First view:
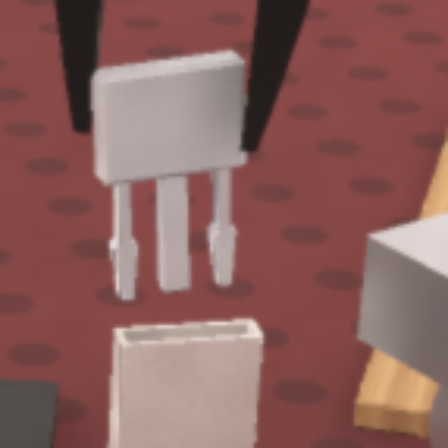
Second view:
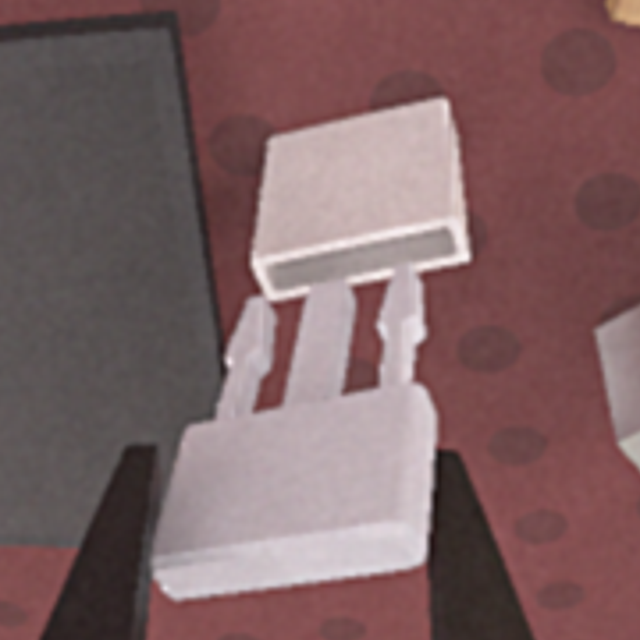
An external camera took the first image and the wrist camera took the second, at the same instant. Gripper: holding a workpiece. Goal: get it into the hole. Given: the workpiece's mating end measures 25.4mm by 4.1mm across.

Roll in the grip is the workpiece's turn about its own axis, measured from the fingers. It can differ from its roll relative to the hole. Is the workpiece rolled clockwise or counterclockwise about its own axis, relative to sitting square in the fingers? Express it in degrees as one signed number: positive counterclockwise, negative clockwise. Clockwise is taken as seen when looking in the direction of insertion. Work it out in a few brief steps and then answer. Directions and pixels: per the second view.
Across its tip, its midline runs from (253, 310) to (416, 273)
Square in the fingers, that would run from (246, 284) to (420, 301)
So it's rolled about 23° counterclockwise
Answer: +23

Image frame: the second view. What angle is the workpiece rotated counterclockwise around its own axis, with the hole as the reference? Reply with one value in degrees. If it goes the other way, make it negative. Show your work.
Across its tip, its midline runs from (253, 310) to (416, 273)
Matched to the hole, that would run from (251, 306) to (418, 278)
So it's rolled about 4° counterclockwise
Answer: +4

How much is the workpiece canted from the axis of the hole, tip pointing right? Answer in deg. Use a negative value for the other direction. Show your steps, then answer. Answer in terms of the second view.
Tip at (333, 292)
30 mm back along its center line: (302, 454)
If it were straight, that would be at (324, 462)
The difference has a component of 22.2 px left
At about 8.99 px/mm, that's 22.2 / 8.99 = 2.5 mm
Its rear end leans asin(2.5 / 30) = 5° that way, so its tip points right
Answer: +5

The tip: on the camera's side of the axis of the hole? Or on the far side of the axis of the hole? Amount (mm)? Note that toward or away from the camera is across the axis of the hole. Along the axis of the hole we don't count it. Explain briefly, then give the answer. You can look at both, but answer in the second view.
The second view: tip at (333, 292), hole at (359, 259)
The first view: tip at (174, 288), hole at (188, 332)
Let g be the gap along the axis, d the offset away from the second view's camera, and s the offset to the right in the second view
s ≈ -3.4 mm
In the second view it looks 4.4 mm out along the axis: 0.61 g + 0.79 d + 0.01 s = 4.4
In the first view it looks 8.5 mm out along the axis: 0.9 g - 0.44 d - 0.02 s = 8.5
Solving: g = 8.8 mm, d = -1.2 mm
Answer: Camera's side, 1.2 mm
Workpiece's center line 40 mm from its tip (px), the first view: (169, 96)
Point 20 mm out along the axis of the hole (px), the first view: (194, 241)
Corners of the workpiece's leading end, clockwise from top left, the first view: (116, 293), (225, 276), (232, 284), (122, 300)
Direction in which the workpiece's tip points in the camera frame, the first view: [0.08, 0.90, 0.43]
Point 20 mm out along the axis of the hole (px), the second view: (357, 357)
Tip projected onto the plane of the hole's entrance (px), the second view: (335, 251)
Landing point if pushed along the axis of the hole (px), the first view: (171, 328)
